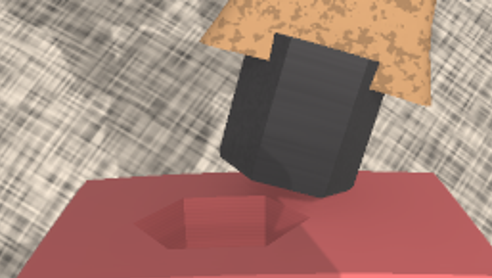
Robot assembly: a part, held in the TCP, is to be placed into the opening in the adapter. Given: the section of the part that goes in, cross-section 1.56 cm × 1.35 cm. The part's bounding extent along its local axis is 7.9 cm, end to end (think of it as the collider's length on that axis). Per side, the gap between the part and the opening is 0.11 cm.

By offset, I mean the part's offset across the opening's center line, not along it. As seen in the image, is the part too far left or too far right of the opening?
Too far right
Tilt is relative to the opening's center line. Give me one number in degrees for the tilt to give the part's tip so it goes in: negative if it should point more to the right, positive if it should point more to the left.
-15.9°
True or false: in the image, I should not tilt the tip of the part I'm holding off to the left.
True
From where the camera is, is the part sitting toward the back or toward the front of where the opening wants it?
back
